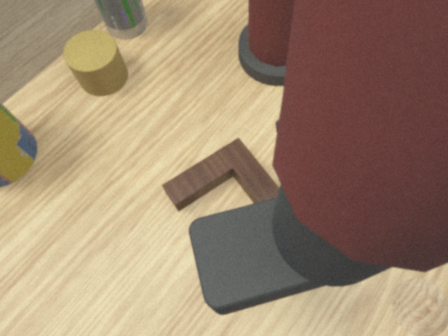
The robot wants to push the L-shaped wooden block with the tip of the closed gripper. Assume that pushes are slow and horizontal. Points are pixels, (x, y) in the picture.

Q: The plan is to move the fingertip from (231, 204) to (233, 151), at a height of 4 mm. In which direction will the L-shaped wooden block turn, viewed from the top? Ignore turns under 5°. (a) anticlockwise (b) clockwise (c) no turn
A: b
